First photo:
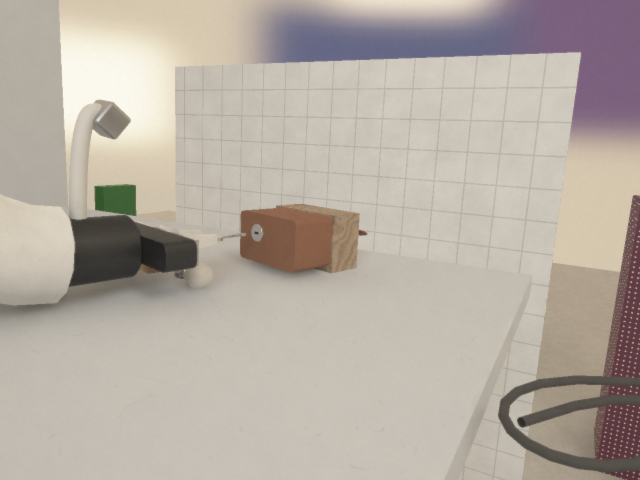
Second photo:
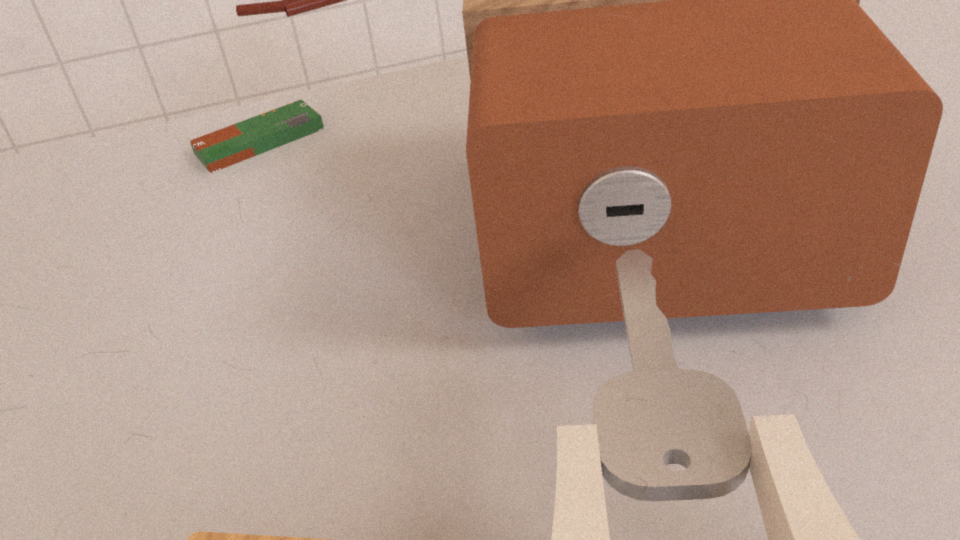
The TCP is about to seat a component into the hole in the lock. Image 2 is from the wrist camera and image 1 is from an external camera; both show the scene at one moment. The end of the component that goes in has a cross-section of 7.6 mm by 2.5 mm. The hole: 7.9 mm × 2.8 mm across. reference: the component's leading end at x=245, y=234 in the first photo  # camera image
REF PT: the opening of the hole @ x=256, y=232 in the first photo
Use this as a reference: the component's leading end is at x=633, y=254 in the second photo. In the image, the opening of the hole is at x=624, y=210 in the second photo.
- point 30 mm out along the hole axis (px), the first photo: x=234, y=235
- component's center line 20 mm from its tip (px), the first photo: x=230, y=235
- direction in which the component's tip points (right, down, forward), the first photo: [0.70, -0.10, 0.71]
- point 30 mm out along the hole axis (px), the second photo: x=643, y=304
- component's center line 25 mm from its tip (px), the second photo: x=651, y=343
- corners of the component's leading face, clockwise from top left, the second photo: x=627, y=250, x=639, y=249, x=639, y=259, x=627, y=260
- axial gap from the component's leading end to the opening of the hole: 15.2 mm
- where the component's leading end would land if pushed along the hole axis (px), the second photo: x=624, y=210
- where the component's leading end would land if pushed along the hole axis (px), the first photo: x=256, y=232
